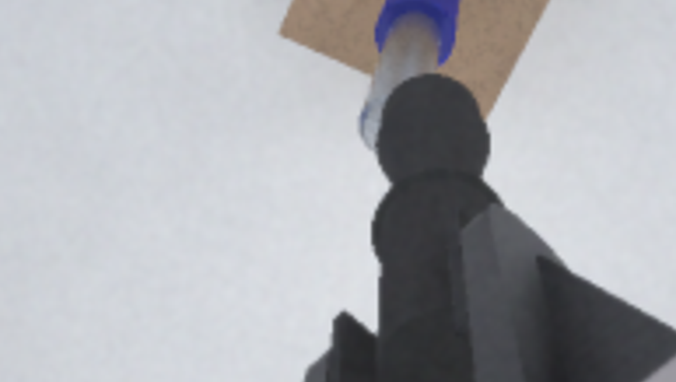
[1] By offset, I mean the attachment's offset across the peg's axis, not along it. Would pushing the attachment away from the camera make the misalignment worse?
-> No
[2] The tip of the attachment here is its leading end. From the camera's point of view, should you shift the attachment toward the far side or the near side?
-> The far side
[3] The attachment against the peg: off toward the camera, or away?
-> toward the camera
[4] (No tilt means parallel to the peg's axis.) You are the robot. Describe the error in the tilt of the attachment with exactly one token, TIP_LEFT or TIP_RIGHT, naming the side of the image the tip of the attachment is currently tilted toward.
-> TIP_LEFT
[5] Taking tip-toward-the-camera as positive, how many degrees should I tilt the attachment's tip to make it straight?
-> 2 degrees
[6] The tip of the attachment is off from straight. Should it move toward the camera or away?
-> toward
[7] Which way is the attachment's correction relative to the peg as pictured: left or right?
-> Left
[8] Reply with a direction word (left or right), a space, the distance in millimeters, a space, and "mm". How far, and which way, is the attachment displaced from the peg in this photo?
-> right 6.2 mm
